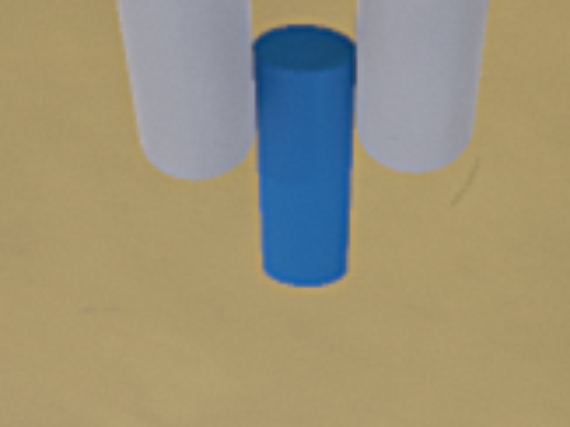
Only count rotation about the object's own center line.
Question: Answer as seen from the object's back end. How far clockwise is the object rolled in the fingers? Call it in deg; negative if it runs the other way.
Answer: 5
